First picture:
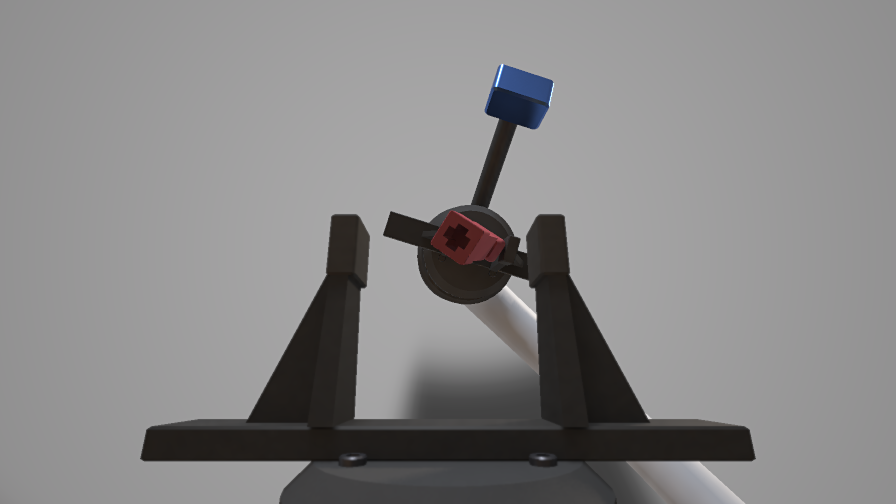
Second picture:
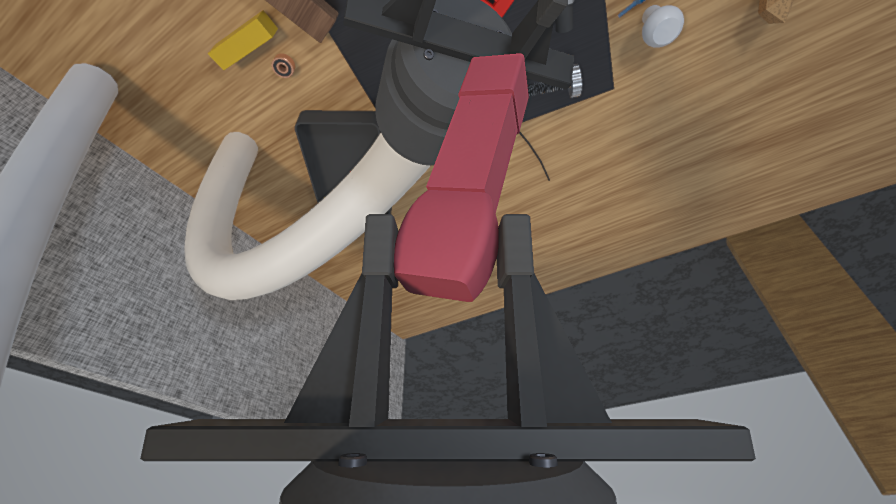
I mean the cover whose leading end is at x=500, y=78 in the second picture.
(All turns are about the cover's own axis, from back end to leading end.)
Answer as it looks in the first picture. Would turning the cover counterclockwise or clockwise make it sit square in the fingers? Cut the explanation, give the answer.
counterclockwise
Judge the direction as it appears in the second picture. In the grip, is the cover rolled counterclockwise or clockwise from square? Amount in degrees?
16 degrees counterclockwise
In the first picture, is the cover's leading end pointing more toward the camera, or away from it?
toward
